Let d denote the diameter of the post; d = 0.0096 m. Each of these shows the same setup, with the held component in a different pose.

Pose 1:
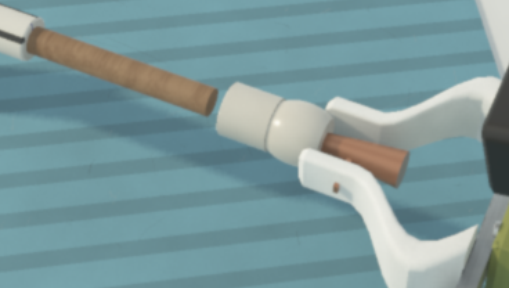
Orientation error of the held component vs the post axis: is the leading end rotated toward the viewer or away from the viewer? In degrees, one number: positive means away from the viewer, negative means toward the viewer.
0.0
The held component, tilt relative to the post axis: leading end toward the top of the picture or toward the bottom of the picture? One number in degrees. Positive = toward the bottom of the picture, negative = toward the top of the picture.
0.0
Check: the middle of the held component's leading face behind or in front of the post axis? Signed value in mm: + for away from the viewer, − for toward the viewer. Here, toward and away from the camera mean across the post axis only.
0.0
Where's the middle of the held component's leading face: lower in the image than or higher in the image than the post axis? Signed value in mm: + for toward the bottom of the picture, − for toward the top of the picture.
0.0
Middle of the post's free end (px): [211, 102]
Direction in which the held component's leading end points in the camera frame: [-0.92, -0.29, 0.25]

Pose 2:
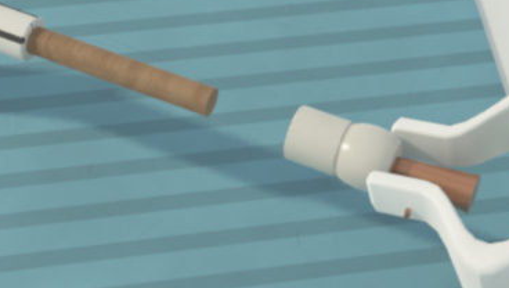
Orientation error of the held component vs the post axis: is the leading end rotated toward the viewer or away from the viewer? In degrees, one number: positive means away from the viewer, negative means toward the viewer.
0.0
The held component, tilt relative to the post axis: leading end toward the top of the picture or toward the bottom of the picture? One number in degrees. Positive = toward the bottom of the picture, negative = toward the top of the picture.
0.1
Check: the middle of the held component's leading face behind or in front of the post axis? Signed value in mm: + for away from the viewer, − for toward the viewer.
0.0
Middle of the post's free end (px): [211, 102]
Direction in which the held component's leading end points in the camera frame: [-0.93, -0.29, 0.25]

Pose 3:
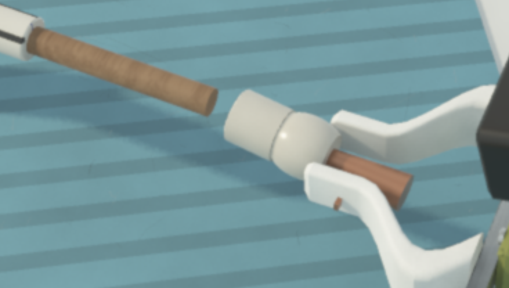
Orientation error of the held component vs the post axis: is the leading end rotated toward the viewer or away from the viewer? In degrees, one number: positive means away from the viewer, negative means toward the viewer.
0.4
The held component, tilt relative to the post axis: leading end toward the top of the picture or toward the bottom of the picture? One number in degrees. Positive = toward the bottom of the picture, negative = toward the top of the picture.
-5.3
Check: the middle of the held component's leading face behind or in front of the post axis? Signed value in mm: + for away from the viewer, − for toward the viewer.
1.2
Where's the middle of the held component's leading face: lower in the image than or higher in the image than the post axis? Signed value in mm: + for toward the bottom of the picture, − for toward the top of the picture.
0.9
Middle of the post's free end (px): [211, 102]
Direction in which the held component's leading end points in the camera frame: [-0.89, -0.38, 0.27]

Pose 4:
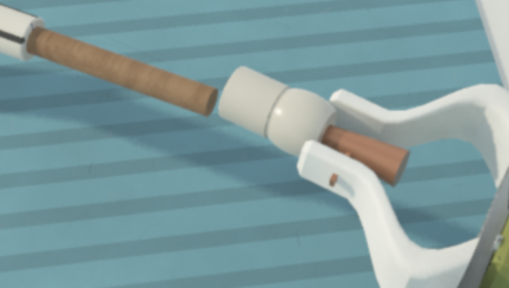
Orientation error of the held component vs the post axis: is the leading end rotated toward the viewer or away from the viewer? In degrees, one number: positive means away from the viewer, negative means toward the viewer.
0.3
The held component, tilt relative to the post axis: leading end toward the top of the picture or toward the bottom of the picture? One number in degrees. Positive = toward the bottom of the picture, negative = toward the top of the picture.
-5.0
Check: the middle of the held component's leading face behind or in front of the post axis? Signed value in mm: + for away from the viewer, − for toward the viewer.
-3.7
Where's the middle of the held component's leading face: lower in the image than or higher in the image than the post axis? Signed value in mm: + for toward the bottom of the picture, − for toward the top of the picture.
-5.4
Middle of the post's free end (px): [211, 102]
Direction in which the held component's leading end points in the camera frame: [-0.89, -0.37, 0.26]

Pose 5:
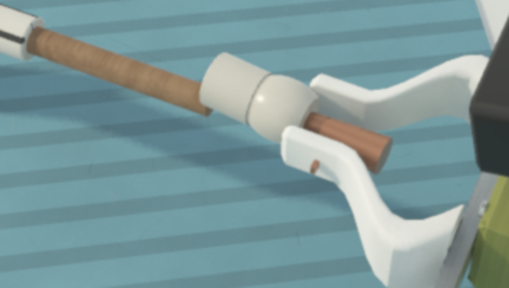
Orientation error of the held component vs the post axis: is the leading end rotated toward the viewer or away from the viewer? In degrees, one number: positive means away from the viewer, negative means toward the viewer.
1.4
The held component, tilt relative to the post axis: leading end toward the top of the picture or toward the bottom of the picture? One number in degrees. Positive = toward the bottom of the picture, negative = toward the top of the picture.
-5.2
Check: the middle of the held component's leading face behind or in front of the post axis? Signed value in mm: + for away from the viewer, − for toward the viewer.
-10.7
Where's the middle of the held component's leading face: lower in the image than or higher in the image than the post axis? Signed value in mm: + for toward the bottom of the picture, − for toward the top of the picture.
-7.4
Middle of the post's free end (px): [211, 102]
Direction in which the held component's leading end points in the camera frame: [-0.89, -0.37, 0.28]
